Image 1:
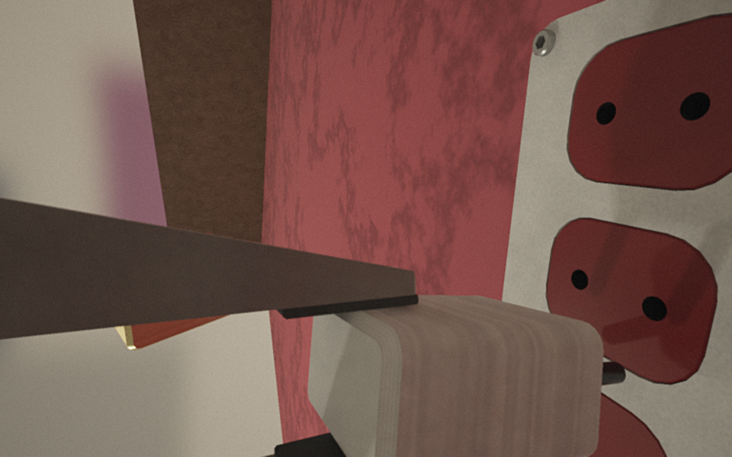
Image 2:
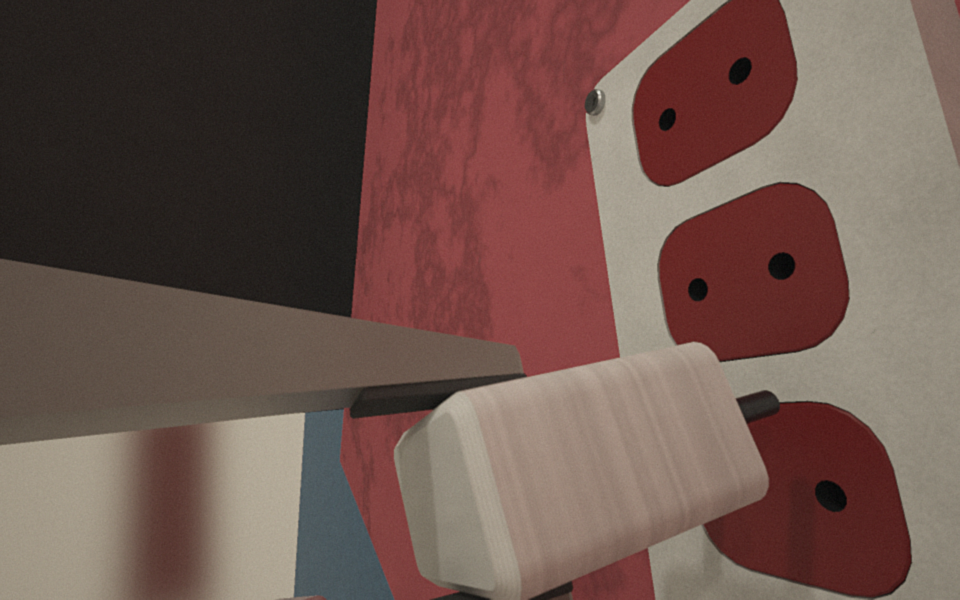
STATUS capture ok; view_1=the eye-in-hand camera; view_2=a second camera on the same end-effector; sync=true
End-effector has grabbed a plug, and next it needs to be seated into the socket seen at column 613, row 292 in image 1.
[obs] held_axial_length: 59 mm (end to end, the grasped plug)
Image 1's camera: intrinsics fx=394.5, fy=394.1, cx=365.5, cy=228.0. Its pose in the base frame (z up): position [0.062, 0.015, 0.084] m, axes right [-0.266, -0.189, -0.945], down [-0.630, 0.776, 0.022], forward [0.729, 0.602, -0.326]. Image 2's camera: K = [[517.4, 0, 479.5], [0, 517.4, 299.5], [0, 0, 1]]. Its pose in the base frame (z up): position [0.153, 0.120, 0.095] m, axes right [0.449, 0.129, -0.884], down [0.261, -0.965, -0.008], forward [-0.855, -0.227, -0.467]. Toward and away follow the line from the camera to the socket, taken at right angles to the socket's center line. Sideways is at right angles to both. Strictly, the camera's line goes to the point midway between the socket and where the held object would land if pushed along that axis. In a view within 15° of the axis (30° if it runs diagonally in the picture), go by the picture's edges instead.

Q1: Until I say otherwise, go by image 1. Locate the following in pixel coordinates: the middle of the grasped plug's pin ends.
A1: x=576, y=358

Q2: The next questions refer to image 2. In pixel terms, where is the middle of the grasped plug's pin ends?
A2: x=727, y=413

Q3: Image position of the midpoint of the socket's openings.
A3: x=777, y=490

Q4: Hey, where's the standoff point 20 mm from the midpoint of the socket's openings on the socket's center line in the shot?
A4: x=704, y=509

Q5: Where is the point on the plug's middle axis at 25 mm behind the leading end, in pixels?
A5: x=623, y=445

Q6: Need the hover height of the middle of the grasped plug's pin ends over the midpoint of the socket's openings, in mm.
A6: 9.0

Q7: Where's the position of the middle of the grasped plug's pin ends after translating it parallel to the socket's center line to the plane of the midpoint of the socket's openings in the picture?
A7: x=758, y=409

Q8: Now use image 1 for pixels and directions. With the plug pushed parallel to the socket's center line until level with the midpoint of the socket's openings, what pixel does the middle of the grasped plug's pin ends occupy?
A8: x=605, y=353

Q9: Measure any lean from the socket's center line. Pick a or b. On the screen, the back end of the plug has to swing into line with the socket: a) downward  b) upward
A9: a

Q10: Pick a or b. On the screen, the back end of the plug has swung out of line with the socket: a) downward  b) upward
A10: b

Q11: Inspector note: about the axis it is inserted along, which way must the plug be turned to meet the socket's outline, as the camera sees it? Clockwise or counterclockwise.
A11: clockwise

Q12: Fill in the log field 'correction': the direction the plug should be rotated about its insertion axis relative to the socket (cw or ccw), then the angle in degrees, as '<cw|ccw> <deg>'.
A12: cw 11

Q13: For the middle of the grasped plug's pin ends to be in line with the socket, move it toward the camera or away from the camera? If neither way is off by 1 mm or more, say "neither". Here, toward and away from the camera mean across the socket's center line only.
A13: Toward

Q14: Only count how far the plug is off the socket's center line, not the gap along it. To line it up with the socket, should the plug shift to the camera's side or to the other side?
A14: the camera's side

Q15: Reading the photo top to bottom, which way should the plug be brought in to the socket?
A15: Toward the top

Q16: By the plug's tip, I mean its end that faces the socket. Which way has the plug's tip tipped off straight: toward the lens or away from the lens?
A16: Away from the lens, by 6°.

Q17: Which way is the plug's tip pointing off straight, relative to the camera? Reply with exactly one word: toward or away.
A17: away

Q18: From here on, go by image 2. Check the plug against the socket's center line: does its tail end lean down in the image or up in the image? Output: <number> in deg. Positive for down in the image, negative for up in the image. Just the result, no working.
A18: 6

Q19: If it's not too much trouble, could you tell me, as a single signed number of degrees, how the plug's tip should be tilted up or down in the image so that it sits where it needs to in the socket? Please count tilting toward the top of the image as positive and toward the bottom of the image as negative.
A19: -6°
